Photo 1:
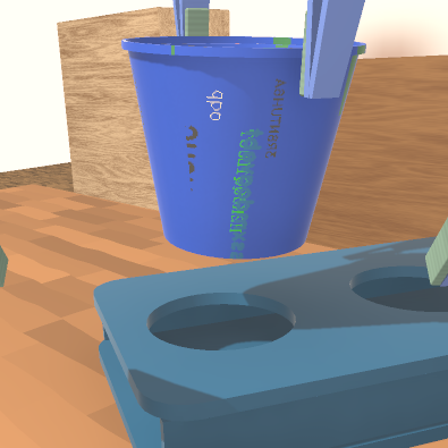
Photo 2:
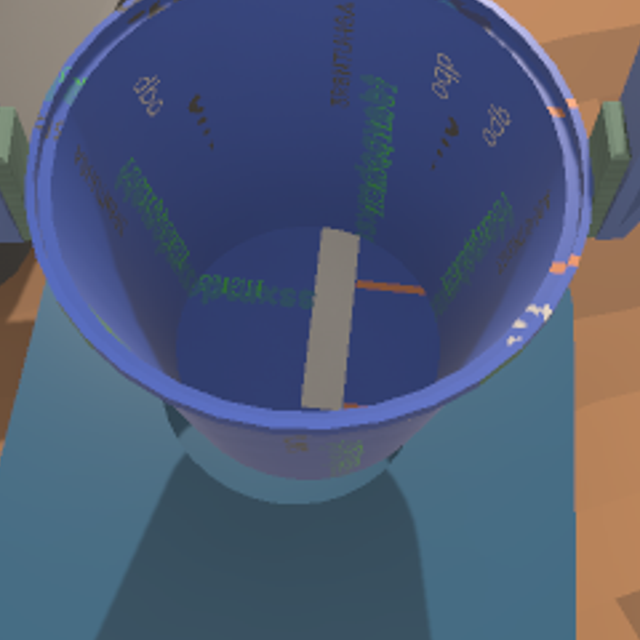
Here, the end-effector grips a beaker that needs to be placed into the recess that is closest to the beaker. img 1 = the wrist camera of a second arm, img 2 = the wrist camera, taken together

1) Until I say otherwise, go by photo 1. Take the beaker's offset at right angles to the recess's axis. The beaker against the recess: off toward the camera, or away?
away

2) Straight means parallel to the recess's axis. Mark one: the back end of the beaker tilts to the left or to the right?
right

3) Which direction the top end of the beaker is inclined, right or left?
It is inclined to the right.

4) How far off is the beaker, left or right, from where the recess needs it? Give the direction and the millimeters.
4.8 mm right

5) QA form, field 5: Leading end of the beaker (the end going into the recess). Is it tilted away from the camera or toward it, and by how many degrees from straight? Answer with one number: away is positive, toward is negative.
5°

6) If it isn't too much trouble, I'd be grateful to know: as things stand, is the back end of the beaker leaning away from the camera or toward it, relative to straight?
Toward

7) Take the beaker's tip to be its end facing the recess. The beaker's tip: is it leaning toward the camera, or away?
away
